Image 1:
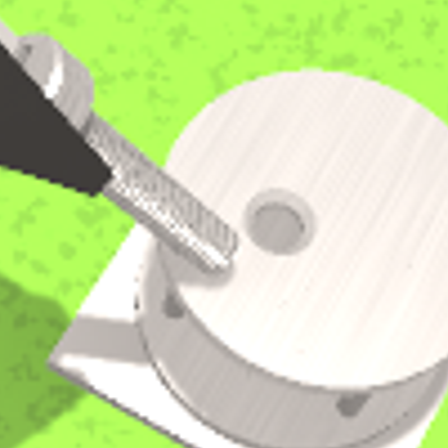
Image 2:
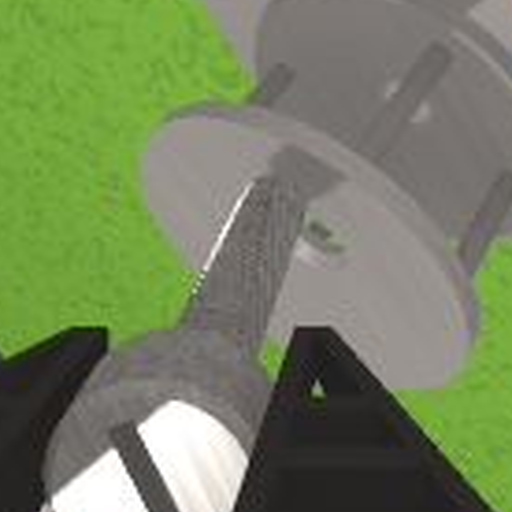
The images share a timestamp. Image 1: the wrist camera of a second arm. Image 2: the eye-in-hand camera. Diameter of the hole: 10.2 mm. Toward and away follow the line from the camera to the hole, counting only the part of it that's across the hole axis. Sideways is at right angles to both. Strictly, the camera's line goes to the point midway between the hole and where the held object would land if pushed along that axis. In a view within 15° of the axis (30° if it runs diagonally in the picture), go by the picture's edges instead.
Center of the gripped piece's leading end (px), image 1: (218, 252)
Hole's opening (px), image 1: (280, 221)
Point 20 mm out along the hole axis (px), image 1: (300, 171)
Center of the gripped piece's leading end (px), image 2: (275, 202)
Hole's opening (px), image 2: (311, 242)
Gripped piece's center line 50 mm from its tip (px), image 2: (190, 401)
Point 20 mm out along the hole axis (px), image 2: (240, 342)
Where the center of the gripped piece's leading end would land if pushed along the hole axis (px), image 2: (293, 178)
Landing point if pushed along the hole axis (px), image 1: (214, 264)
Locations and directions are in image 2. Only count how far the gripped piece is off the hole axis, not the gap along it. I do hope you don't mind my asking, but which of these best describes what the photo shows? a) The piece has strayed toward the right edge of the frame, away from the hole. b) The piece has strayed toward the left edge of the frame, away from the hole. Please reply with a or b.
b
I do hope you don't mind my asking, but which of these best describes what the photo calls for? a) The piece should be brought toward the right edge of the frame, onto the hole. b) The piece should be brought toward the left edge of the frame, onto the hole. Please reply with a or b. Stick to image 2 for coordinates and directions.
a
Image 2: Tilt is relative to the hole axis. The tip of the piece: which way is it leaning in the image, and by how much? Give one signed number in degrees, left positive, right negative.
7°
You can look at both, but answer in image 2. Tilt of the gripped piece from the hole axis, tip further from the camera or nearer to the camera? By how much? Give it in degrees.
Further, 39°
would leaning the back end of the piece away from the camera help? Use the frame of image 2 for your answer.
yes
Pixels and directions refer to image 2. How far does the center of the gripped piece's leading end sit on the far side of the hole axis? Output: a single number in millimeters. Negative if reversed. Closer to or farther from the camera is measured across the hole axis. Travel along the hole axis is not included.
-13.5
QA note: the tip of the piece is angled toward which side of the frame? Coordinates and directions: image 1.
Right
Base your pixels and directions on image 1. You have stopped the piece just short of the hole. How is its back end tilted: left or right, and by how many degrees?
Left, 39°
